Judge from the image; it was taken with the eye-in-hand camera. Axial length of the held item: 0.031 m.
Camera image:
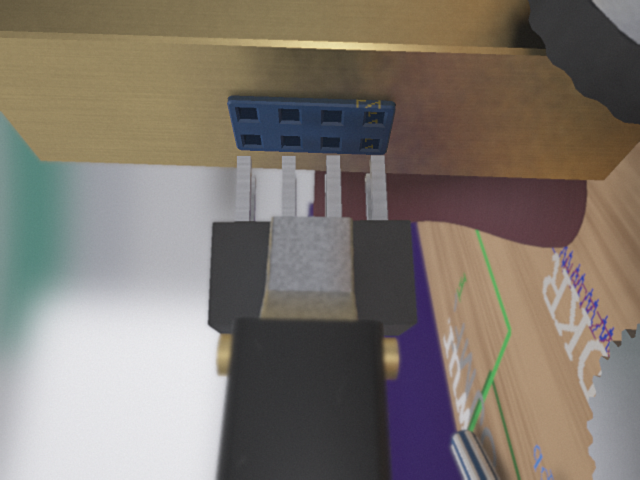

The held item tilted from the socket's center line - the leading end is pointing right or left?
Left
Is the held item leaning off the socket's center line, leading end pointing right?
No
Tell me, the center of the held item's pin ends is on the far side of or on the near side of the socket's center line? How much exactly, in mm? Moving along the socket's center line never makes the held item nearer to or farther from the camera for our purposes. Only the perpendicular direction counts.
Far side, 0.4 mm
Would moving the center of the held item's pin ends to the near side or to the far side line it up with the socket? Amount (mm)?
Near side, 0.4 mm
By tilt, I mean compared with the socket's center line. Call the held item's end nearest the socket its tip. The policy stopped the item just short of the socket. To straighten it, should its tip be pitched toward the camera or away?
Its tip should be pitched away from the camera.
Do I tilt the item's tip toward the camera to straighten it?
No.
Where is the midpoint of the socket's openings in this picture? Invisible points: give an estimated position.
[311, 130]
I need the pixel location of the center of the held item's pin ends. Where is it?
[310, 167]
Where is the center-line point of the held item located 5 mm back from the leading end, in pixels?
[311, 192]
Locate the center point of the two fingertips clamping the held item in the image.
[311, 267]
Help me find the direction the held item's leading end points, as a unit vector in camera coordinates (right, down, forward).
[-0.01, -0.96, 0.29]
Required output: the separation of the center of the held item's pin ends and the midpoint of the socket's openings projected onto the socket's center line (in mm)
8.4 mm
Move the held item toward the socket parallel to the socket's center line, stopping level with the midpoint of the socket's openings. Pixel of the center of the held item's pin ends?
[312, 132]
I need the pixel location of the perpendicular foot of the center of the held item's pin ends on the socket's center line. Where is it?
[309, 166]
